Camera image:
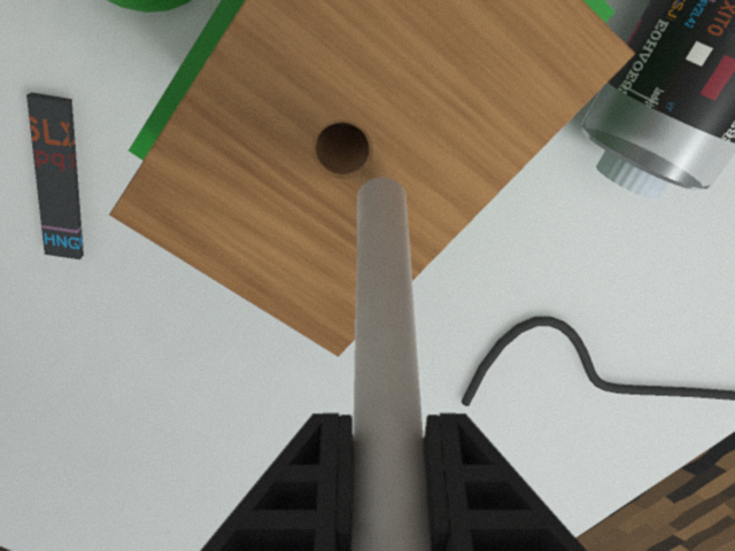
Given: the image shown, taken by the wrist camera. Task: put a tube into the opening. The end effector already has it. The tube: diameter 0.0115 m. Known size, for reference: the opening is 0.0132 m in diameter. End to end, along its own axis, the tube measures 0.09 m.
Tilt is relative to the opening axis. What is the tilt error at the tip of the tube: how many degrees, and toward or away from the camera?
14° toward the camera
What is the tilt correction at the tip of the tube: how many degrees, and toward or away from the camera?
14° away from the camera
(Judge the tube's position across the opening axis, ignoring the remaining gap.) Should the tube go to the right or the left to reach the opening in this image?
The left
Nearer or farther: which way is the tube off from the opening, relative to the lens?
Farther
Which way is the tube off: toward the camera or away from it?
Away from the camera, 8 mm.
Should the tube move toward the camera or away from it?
toward
